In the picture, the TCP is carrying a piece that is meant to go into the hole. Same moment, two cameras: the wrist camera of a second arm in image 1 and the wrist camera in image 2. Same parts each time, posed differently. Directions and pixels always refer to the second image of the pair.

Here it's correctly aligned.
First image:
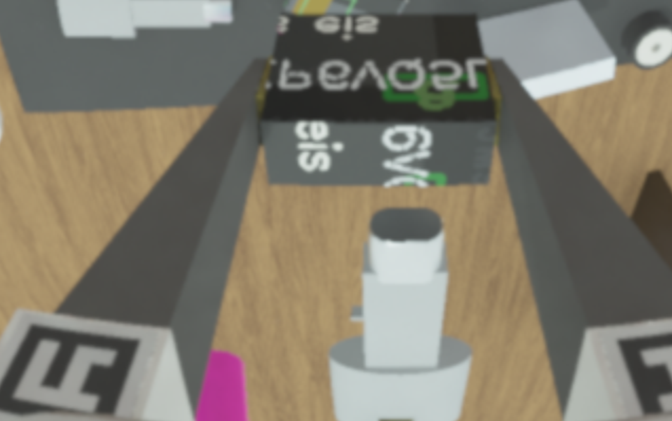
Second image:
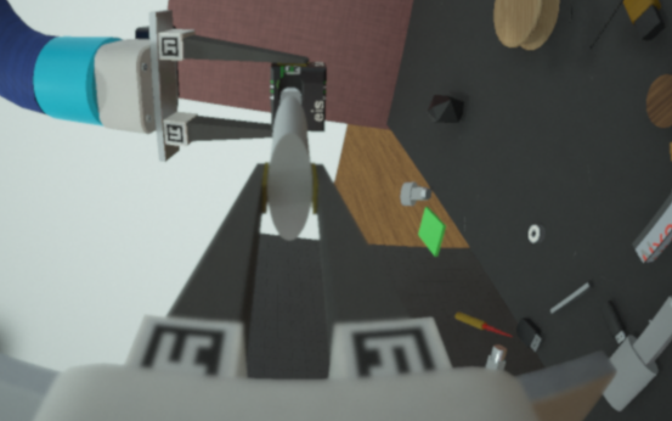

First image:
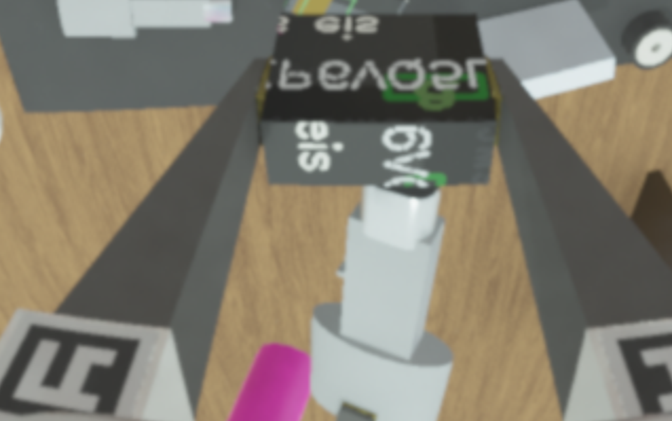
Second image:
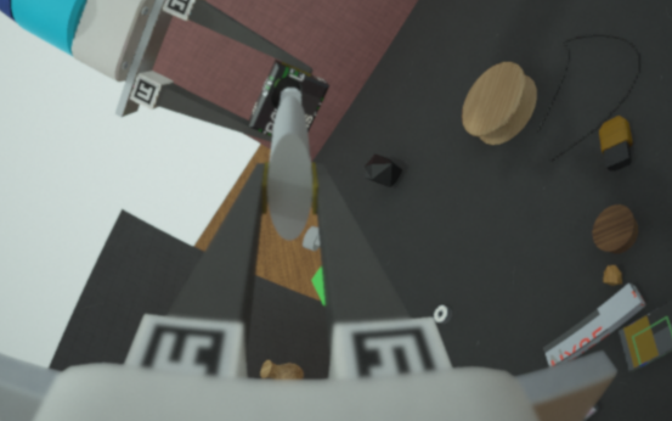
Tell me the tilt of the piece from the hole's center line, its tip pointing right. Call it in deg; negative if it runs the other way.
5

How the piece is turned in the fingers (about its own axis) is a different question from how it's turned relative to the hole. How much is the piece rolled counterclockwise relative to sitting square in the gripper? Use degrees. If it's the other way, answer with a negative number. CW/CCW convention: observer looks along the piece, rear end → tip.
0

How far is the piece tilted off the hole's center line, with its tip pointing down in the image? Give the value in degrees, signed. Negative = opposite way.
-2
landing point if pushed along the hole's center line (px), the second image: [289, 97]

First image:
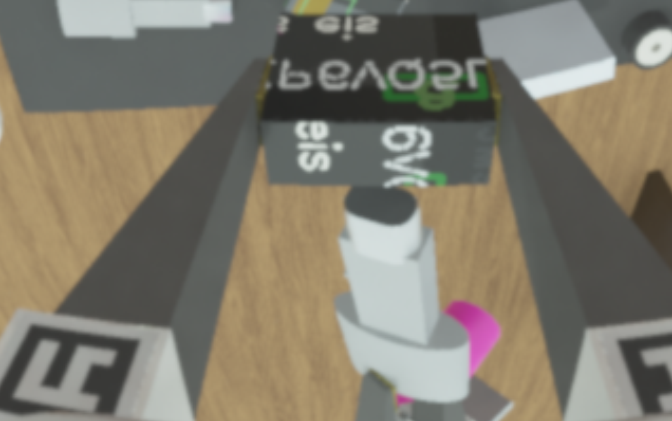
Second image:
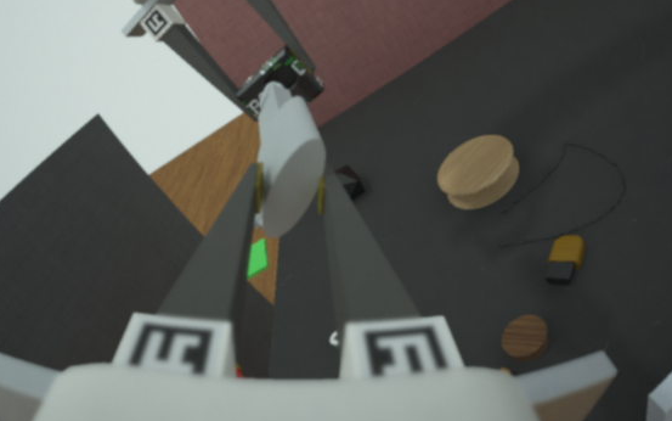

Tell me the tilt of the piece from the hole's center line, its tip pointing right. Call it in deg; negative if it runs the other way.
-8

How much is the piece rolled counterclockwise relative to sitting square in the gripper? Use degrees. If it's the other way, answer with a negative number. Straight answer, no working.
-23
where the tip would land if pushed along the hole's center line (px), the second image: [274, 87]
